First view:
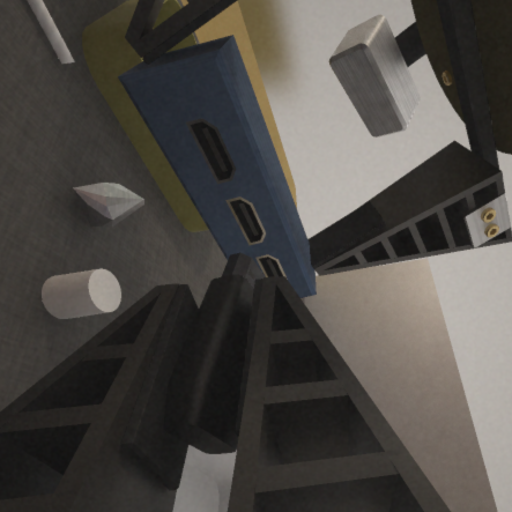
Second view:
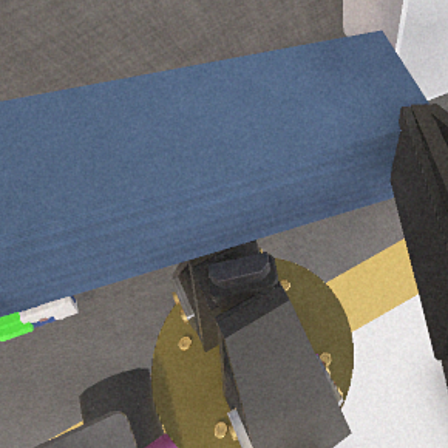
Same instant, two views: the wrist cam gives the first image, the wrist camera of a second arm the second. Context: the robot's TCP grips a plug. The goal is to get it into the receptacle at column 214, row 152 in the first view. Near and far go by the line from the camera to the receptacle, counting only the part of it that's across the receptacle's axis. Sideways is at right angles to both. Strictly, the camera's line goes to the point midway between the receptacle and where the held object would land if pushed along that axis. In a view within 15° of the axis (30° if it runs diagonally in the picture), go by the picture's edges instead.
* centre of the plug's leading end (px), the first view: [253, 273]
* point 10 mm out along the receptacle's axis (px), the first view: [207, 168]
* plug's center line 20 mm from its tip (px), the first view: [232, 340]
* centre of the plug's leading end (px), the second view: [239, 267]
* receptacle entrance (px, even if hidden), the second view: [105, 233]
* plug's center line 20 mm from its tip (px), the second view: [245, 284]
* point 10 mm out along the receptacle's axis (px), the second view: [120, 255]
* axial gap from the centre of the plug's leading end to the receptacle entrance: 24.7 mm
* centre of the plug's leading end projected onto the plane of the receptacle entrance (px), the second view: [227, 217]
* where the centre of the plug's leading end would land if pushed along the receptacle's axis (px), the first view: [261, 219]

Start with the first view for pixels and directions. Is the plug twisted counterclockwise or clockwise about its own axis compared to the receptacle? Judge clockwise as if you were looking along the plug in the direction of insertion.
counterclockwise

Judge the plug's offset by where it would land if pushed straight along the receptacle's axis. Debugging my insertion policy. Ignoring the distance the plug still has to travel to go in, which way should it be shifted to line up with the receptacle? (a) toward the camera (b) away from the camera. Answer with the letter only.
a

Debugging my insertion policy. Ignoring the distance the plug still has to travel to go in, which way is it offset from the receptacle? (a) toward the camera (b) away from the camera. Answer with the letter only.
b

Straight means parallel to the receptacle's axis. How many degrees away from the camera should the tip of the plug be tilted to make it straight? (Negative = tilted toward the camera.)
7°

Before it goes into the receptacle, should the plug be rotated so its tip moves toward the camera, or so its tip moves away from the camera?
It should be rotated so its tip moves away from the camera.

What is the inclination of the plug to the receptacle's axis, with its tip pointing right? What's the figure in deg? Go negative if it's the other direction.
+5
